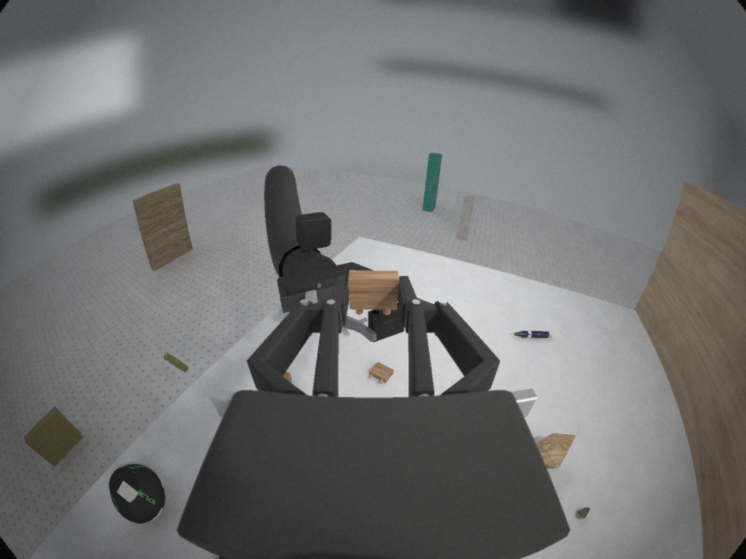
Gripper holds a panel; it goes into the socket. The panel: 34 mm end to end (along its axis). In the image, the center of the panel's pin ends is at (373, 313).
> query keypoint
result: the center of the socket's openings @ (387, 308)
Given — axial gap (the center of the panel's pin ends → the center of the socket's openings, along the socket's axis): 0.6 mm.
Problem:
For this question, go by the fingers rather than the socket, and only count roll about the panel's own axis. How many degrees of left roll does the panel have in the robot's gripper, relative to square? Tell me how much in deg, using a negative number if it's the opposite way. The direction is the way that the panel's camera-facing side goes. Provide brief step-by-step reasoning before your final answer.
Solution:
Across its leading end, its midline runs from (355, 313) to (390, 313)
Square in the fingers, that would run from (355, 313) to (390, 313)
So it's rolled about 0°
Answer: 0

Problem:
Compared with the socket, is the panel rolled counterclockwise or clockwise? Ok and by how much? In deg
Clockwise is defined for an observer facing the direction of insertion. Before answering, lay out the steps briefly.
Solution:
Across its leading end, its midline runs from (355, 313) to (390, 313)
Matched to the socket, that would run from (357, 318) to (387, 307)
So it's rolled about 30° clockwise
Answer: Clockwise, 30 degrees

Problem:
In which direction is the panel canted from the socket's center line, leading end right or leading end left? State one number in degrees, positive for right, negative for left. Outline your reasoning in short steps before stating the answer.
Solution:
Leading end at (373, 313)
30 mm back along its center line: (373, 279)
If it were straight, that would be at (373, 275)
The difference has a component of 0.8 px right
At about 1.5 px/mm, that's 0.8 / 1.5 = 0.5 mm
Its back end leans asin(0.5 / 30) = 1° that way, so its leading end points left
Answer: -1

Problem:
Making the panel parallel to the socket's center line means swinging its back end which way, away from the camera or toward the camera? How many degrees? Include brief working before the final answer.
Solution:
Leading end at (373, 313)
30 mm back along its center line: (373, 279)
If it were straight, that would be at (373, 275)
The difference has a component of 3.1 px toward the camera
At about 0.63 px/mm, that's 3.1 / 0.63 = 4.9 mm
Its back end leans asin(4.9 / 30) = 9° that way, so its leading end points away from the camera
Answer: Away, 9 degrees

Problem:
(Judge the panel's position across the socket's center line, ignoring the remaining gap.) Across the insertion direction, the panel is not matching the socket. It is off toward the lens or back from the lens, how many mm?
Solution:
Toward the lens, 7.5 mm.

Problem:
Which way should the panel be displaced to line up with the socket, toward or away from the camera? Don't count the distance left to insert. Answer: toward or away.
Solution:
away
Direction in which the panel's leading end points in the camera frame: [-0.01, 0.83, 0.55]
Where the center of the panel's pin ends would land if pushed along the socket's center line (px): (373, 313)
